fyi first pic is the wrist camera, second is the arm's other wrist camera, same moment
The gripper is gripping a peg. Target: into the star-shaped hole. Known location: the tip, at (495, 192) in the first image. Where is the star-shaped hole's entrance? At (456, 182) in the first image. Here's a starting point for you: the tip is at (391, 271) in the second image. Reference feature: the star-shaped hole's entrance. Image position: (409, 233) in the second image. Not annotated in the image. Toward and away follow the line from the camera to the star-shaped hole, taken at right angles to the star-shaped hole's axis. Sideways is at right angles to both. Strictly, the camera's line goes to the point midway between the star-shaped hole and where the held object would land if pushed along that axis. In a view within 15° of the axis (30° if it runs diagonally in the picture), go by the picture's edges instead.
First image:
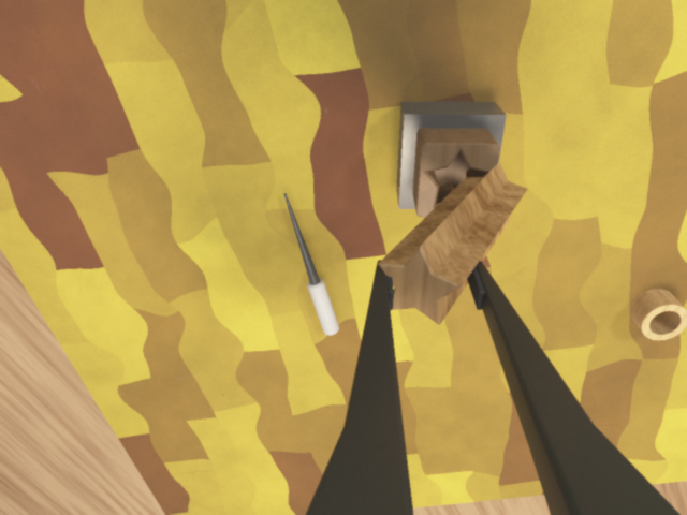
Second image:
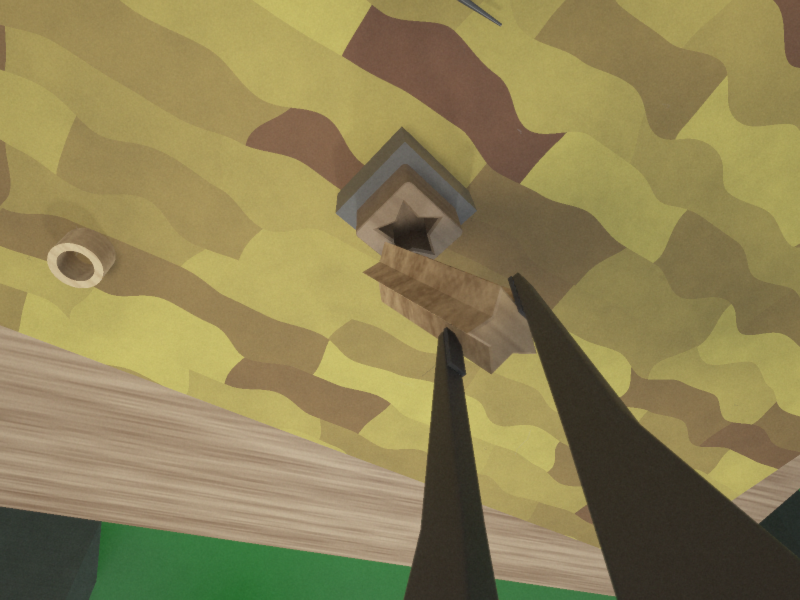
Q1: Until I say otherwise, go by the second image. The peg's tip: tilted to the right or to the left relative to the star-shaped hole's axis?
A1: left
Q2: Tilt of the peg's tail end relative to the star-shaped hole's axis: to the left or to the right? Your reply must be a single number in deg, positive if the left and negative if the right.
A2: -22
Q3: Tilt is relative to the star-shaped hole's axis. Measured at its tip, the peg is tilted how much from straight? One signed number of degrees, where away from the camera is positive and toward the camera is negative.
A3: +16°
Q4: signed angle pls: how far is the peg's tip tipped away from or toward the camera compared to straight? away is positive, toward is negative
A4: +16°
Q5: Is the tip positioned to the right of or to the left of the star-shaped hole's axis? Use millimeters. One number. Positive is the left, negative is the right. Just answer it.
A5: 9
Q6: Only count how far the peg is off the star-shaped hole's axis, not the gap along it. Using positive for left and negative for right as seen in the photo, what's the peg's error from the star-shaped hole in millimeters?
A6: +9 mm
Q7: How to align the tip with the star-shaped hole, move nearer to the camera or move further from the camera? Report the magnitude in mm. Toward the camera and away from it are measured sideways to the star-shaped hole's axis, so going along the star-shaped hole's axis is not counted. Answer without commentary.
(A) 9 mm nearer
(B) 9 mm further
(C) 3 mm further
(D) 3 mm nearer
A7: A
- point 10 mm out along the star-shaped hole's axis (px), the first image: (460, 191)
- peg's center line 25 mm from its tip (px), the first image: (476, 214)
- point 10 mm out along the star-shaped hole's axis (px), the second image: (411, 244)
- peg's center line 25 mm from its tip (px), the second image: (418, 284)
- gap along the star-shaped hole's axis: 13 mm
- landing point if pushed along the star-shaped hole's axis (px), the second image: (390, 255)
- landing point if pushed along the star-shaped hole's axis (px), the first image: (488, 179)
